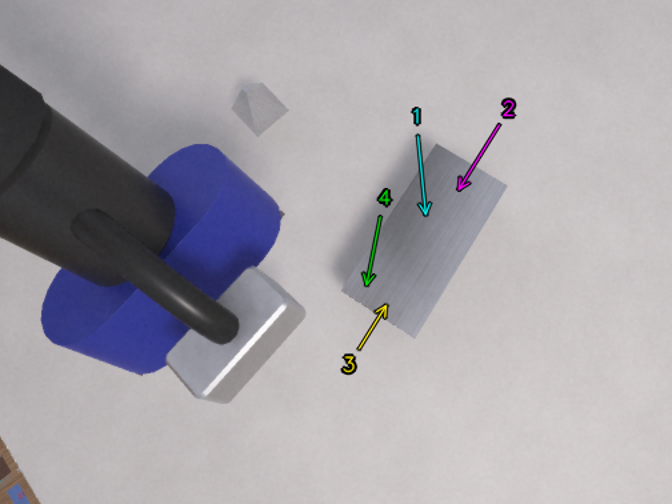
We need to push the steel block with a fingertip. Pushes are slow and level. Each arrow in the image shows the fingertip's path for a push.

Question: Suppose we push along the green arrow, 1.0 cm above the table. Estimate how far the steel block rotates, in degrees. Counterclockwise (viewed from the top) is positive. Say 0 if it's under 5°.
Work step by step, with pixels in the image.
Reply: The push goes from [380, 216] to [366, 284].
In the image, it goes mostly down.
The center of mass is at [424, 243].
The push's line passes left of the center of mass.
Pushing down, left of the center of mass, turns it counterclockwise.
Answer: 10
